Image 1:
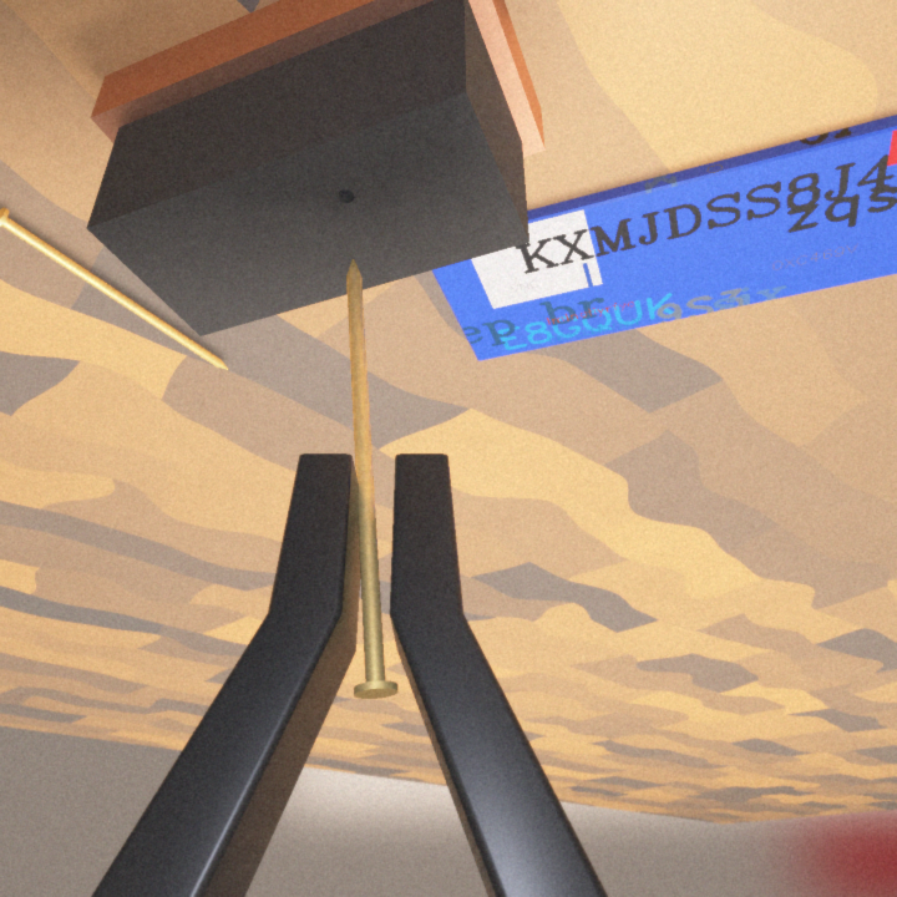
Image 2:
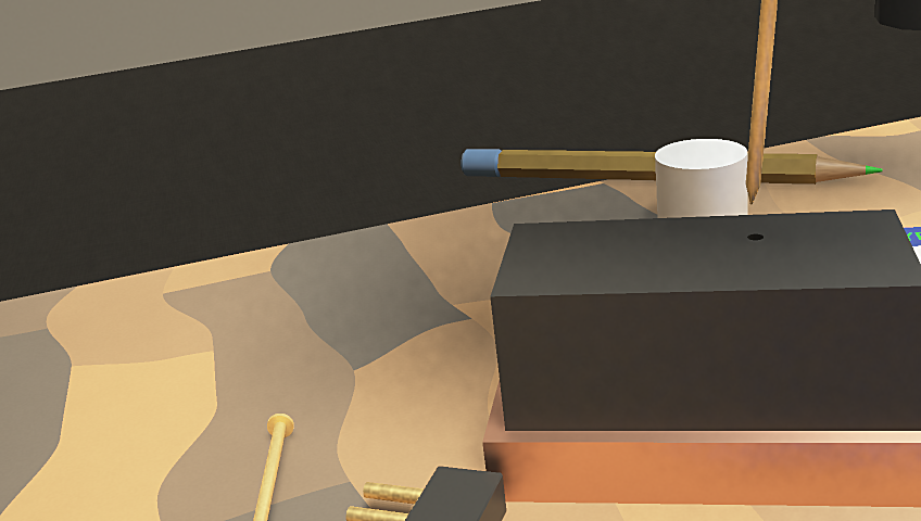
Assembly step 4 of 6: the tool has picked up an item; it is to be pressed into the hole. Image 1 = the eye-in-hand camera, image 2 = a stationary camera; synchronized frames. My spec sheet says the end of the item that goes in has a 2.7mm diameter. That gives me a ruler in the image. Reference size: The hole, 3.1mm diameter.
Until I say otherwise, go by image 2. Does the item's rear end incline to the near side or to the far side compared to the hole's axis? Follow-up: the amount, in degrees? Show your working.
If it were straight, the item would be seen about 68° from end-on
It's seen about 65° from end-on
Its rear end leans 68 - 65 = 3° to the near side, so its tip points to the far side
Final answer: 3° to the near side
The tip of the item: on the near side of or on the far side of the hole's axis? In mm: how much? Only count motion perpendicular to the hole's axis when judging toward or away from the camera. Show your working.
Image 2: tip at (751, 204), hole at (755, 237)
Image 1: tip at (353, 259), hole at (345, 196)
Let g be the gap along the axis, d the offset away from image 2's camera, and s the offset to the right in image 2
s ≈ -0.7 mm
In image 2 it looks 6.2 mm out along the axis: 0.92 g + 0.4 d = 6.2
In image 1 it looks 10.7 mm out along the axis: 0.67 g - 0.65 d - 0.36 s = 10.7
Solving: g = 9.5 mm, d = -6.3 mm
Final answer: 6.3 mm to the near side
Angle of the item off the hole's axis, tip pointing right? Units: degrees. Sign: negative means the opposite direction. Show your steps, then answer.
Tip at (751, 204)
30 mm back along its center line: (765, 48)
If it were straight, that would be at (750, 46)
The difference has a component of 14.8 px right
At about 5.92 px/mm, that's 14.8 / 5.92 = 2.5 mm
Its rear end leans asin(2.5 / 30) = 5° that way, so its tip points left
Final answer: -5
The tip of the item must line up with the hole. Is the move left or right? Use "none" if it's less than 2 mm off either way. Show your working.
Tip at (751, 204), hole at (755, 237)
Gap along the axis ≈ 9.5 mm
Pushed straight in, it lands at (751, 250)
Its miss has a component of 4.0 px left
Scale that way ≈ 5.36 px/mm
Offset = 4.0 / 5.36 = 0.7 mm
Final answer: none
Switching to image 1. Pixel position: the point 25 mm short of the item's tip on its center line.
(359, 372)
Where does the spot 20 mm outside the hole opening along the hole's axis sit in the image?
(338, 279)
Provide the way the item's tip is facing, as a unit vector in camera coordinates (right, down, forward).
[-0.10, -0.87, 0.49]
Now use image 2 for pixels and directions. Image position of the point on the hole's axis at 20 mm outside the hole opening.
(755, 139)
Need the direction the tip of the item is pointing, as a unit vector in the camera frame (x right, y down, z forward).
[0.04, 0.88, 0.47]
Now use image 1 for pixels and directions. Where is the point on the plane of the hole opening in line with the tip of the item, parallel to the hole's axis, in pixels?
(356, 222)
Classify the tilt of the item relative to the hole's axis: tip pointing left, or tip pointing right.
Left
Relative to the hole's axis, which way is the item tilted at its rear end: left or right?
Right
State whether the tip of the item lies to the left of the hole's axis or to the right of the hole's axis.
Right
